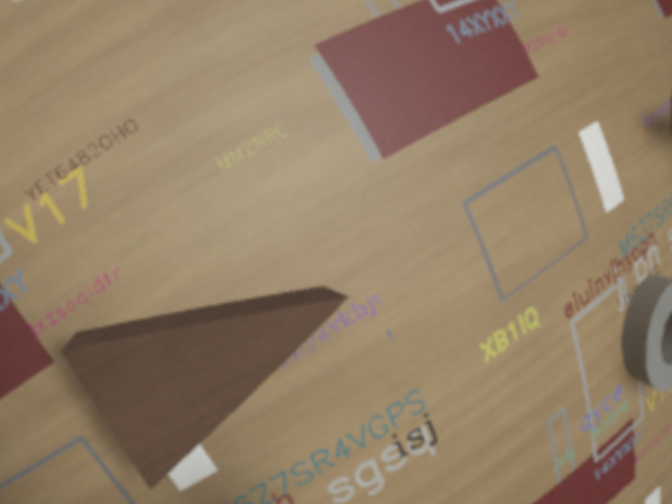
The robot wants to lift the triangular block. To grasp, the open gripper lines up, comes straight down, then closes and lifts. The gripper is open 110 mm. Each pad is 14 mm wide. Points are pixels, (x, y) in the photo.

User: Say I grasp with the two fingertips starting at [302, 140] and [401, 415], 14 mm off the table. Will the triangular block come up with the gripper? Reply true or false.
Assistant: false
